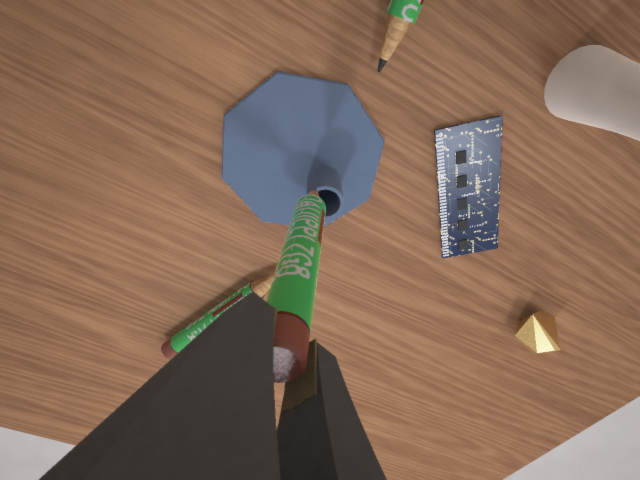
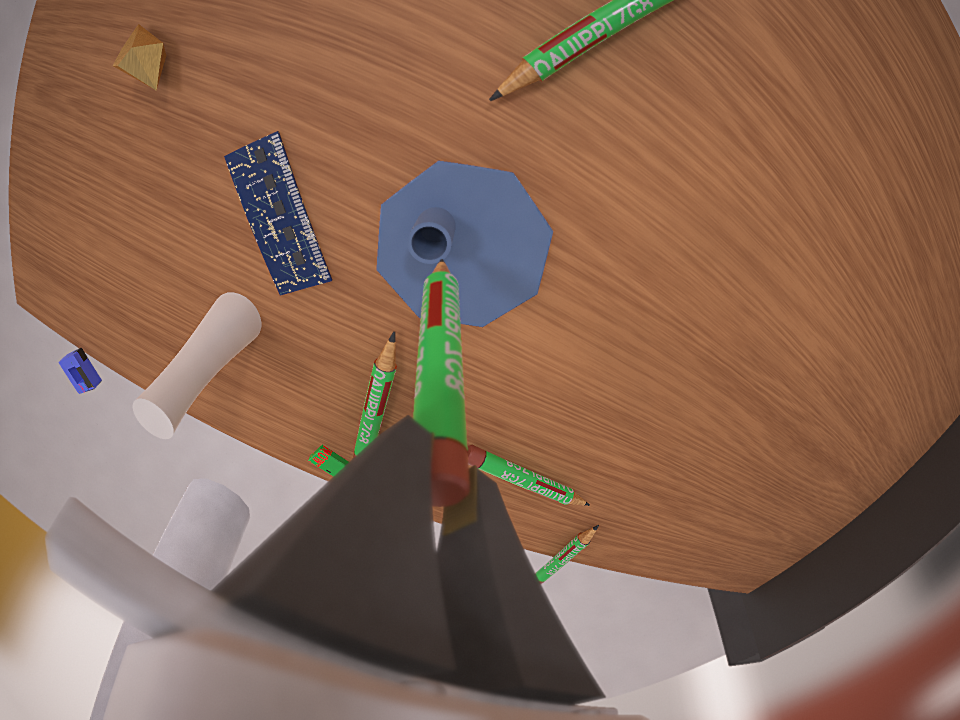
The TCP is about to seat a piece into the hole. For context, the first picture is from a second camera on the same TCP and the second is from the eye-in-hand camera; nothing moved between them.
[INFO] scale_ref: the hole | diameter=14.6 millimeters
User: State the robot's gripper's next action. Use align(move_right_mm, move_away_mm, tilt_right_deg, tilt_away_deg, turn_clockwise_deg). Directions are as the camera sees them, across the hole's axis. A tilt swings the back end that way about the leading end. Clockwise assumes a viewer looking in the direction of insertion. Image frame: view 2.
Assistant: align(-7.1, -5.3, -6, -3, 0)
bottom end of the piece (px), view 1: (314, 189)
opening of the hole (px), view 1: (325, 203)
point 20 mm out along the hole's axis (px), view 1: (326, 224)
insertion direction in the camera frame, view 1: [-0.02, -0.55, 0.84]
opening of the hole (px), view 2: (429, 243)
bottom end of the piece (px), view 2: (441, 260)
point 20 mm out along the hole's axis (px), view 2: (422, 261)
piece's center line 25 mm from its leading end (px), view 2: (441, 290)
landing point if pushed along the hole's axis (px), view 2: (441, 259)
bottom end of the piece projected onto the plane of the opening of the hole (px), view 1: (314, 189)
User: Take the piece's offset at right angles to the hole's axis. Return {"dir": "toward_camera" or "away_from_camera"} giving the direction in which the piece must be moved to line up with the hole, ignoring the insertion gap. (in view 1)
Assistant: {"dir": "away_from_camera"}
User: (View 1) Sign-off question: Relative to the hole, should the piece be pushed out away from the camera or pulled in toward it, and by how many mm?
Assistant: Out away from the camera, 7.5 mm
